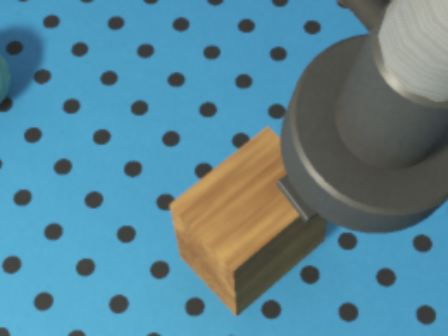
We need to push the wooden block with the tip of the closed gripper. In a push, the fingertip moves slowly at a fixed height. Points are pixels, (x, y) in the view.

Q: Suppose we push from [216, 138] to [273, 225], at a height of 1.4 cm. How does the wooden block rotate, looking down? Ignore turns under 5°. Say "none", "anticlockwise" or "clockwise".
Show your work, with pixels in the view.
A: In the view, it goes mostly down.
The center of mass is at [251, 223]. Projected to the push's height, it's at [252, 240].
The push's line passes right of the center of mass.
Pushing down, right of the center of mass, turns it clockwise.
Answer: clockwise
